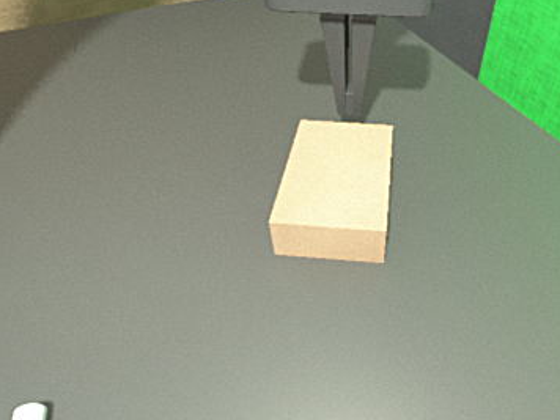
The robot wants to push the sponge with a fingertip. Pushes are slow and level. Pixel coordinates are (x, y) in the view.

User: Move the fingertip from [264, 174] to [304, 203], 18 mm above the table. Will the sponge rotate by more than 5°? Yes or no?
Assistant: Yes
